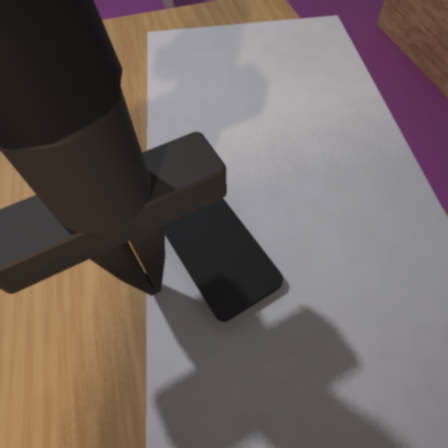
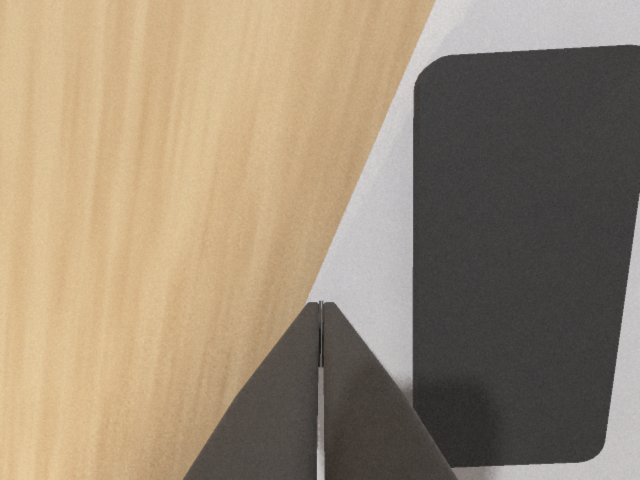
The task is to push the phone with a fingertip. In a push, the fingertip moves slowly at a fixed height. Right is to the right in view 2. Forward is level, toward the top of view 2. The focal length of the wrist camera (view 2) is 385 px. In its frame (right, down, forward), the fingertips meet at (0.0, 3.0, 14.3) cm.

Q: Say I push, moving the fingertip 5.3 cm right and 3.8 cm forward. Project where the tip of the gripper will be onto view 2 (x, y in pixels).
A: (472, 220)

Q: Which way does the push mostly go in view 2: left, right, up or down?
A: right

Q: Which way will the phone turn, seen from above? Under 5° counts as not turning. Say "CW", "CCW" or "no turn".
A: CW
